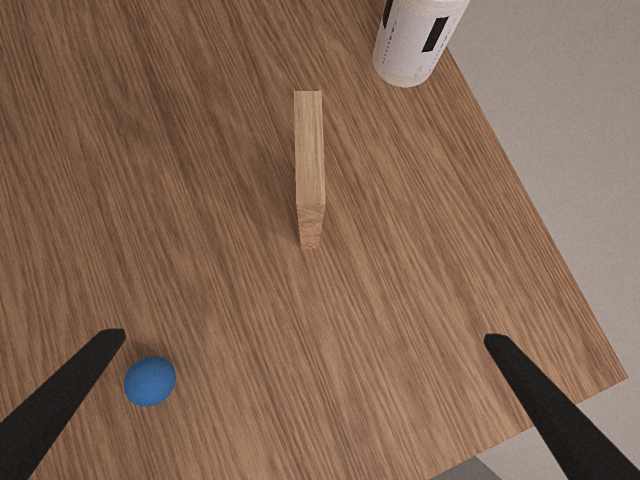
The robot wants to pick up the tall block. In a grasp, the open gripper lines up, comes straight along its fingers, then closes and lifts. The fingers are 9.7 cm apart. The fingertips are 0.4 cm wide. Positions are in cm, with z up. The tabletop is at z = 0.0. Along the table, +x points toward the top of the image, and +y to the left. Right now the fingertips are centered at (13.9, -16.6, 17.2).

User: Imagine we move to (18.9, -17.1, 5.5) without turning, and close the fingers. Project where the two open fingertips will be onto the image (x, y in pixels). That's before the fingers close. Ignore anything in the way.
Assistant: (238, 235) and (393, 238)

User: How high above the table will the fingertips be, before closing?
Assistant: 5.5 cm

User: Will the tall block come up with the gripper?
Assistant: No.

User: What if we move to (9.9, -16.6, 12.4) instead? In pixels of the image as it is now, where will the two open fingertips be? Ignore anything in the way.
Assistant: (178, 434) and (432, 435)

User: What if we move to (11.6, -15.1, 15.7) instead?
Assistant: (89, 413) and (418, 415)

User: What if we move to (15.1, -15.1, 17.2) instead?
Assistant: (75, 288) and (429, 294)

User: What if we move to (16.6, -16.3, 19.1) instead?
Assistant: (78, 217) and (503, 226)
